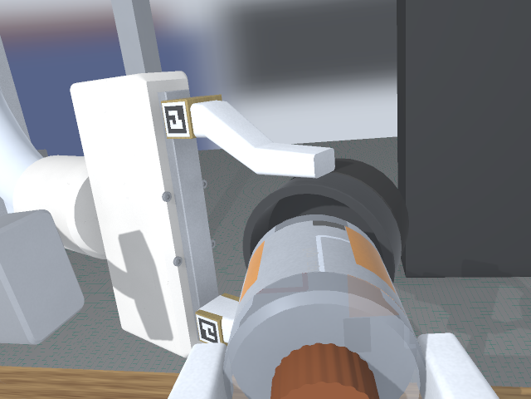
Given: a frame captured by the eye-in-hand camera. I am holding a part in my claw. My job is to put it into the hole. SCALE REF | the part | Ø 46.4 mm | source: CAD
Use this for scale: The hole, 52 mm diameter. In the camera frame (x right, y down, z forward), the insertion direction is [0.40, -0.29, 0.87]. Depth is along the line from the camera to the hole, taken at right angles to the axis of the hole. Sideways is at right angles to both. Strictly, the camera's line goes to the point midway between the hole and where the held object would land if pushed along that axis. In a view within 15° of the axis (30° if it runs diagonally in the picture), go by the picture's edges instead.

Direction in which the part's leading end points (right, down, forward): [0.08, -0.29, 0.95]
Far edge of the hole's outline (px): [280, 306]
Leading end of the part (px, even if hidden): [314, 275]
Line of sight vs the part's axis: 27°
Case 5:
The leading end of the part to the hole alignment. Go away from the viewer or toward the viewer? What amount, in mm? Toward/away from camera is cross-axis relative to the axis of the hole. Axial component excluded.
2 mm away
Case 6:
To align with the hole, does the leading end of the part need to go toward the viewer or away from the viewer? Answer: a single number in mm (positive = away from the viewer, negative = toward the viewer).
2
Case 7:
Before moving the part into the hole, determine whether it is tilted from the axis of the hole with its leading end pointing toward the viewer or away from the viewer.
Away
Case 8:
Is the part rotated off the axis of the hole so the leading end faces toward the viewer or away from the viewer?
Away
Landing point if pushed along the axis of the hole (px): [323, 262]
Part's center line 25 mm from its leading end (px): [317, 315]
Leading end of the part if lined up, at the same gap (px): [303, 273]
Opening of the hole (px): [312, 260]
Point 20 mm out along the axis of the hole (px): [294, 285]
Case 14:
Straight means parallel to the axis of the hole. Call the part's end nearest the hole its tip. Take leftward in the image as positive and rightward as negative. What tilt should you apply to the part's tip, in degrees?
-16°
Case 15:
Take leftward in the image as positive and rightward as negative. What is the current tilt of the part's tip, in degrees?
16°
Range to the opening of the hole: 16.0 cm
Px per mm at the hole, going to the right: 2.7
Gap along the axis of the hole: 11 mm
